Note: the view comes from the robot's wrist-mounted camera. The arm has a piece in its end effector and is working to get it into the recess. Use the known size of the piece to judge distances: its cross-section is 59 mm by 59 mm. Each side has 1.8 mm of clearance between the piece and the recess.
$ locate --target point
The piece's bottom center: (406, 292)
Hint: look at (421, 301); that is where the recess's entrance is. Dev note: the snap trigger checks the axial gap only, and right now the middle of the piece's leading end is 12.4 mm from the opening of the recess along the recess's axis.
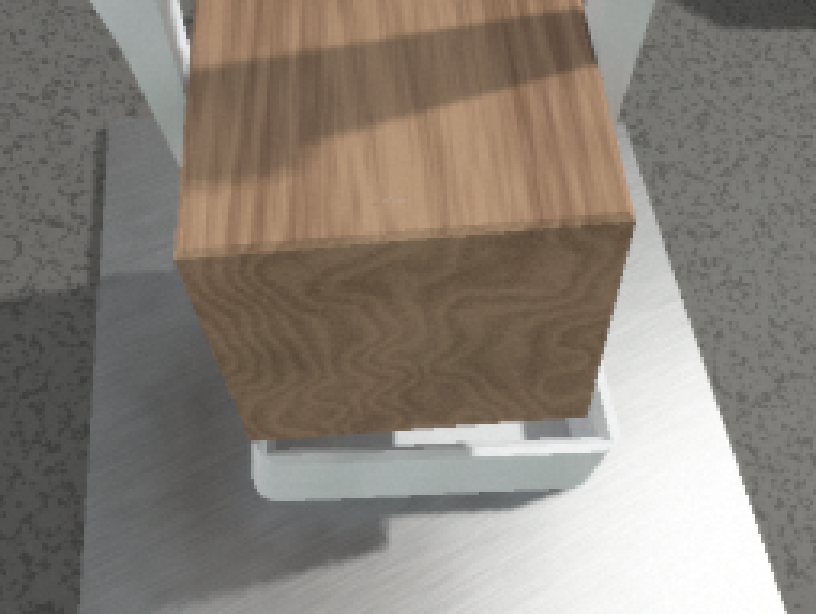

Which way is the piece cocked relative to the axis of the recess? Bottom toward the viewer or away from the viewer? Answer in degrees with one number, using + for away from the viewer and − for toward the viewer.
4
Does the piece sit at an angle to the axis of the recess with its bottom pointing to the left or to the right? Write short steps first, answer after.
Bottom at (406, 292)
50 mm back along its center line: (391, 106)
If it were straight, that would be at (457, 104)
The difference has a component of 62.4 px to the left
At about 6.7 px/mm, that's 62.4 / 6.7 = 9.3 mm
Its top leans asin(9.3 / 50) = 11° that way, so its bottom points to the right
Answer: right
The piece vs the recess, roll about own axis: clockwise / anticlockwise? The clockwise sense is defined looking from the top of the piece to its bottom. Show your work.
Across its bottom, its midline runs from (258, 304) to (556, 280)
Matched to the recess, that would run from (258, 310) to (554, 273)
So it's rolled about 3° clockwise
Answer: clockwise
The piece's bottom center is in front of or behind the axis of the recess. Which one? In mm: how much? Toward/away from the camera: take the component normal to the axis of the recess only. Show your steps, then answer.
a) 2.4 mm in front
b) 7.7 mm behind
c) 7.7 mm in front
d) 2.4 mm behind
Bottom at (406, 292), recess at (421, 301)
Gap along the axis ≈ 12.4 mm
Pushed straight in, it lands at (396, 326)
Its miss has a component of 31.1 px toward the viewer
Scale that way ≈ 4.04 px/mm
Offset = 31.1 / 4.04 = 7.7 mm
Answer: c
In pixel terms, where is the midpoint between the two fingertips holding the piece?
(399, 212)
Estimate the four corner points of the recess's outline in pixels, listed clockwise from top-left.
(263, 184), (537, 184), (600, 432), (277, 445)
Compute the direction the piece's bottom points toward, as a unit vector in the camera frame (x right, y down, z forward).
[0.09, 0.54, 0.84]
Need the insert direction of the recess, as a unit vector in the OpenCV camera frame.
[-0.11, 0.55, 0.83]
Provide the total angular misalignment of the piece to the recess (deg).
11 degrees
